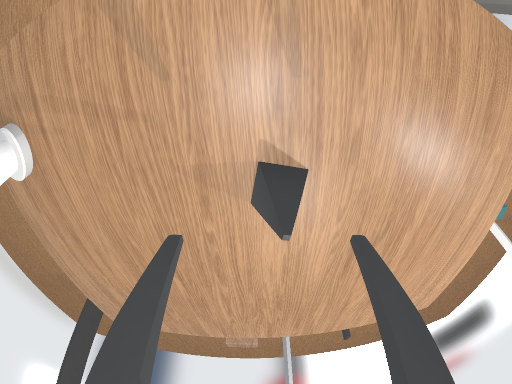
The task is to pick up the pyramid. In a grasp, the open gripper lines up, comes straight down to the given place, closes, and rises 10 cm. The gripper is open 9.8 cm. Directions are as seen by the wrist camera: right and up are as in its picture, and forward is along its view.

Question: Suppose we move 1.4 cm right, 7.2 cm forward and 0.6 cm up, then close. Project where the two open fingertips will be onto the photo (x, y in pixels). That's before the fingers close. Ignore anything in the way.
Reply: (224, 215) and (333, 215)

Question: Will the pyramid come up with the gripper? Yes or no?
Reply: Yes
